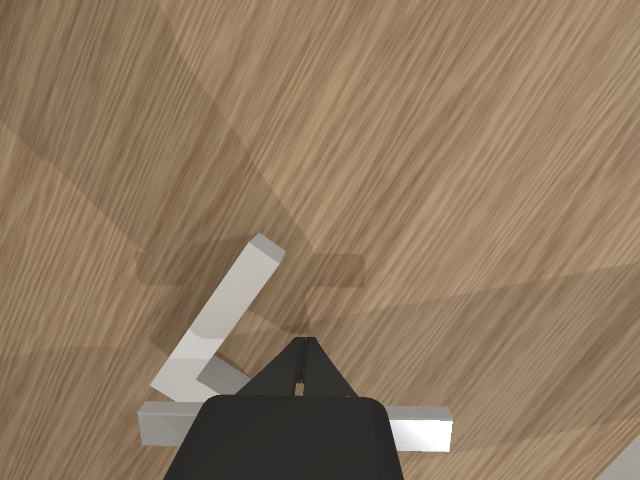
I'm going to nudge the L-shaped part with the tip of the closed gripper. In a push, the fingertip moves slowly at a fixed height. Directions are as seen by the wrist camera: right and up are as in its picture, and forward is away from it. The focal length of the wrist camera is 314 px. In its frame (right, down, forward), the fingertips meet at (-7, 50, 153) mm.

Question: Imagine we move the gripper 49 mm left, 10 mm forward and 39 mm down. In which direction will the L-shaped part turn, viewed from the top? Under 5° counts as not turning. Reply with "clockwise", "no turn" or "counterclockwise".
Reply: clockwise

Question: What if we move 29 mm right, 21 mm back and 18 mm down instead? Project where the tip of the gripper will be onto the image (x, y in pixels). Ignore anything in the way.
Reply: (373, 400)
